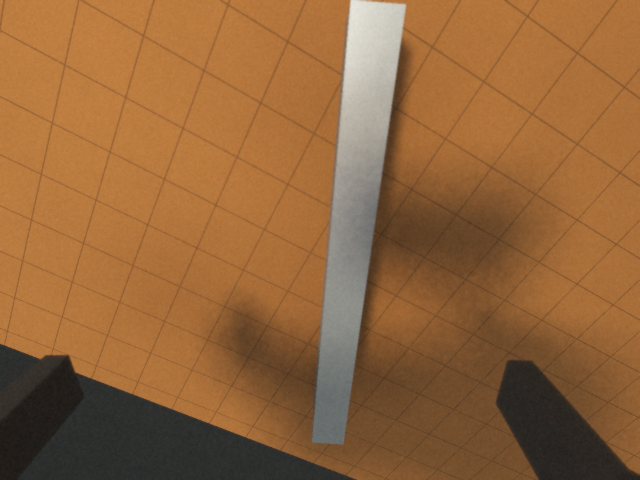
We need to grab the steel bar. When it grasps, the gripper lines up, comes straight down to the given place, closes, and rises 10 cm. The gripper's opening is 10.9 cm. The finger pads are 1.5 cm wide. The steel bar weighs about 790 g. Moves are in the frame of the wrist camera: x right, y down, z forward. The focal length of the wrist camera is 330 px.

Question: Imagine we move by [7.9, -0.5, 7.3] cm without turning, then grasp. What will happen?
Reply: A finger hits the steel bar on the way in.

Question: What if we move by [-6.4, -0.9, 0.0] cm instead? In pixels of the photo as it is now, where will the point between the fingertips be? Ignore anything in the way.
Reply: [38, 345]
